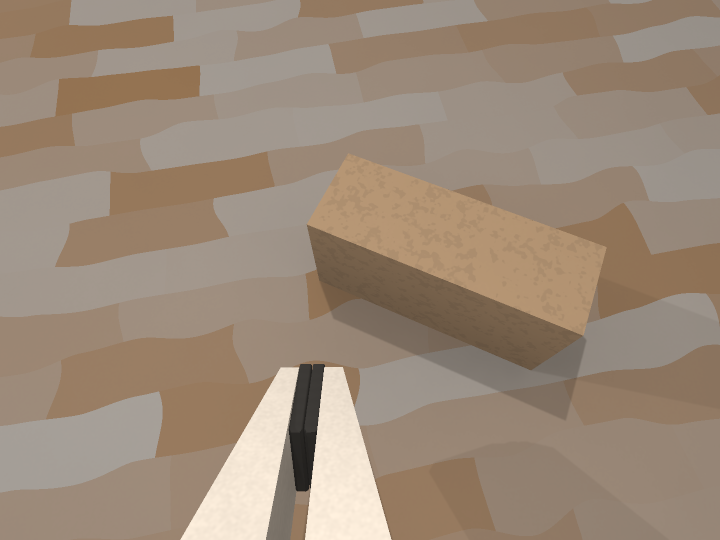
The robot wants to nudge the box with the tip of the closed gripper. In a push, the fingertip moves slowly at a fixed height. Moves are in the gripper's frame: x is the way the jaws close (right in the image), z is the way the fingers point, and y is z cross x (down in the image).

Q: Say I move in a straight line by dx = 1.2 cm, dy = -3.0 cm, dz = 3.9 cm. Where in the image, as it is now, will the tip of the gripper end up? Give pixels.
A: (366, 190)

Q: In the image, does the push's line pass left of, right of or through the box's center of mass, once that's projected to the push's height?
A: Left of it

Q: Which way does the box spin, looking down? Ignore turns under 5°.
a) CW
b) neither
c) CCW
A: a

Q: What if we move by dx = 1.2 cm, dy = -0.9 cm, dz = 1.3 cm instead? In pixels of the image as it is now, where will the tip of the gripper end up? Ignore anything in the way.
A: (369, 321)

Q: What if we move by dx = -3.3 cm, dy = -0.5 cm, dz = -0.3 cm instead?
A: (141, 388)

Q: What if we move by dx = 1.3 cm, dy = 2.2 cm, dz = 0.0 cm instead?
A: (379, 463)
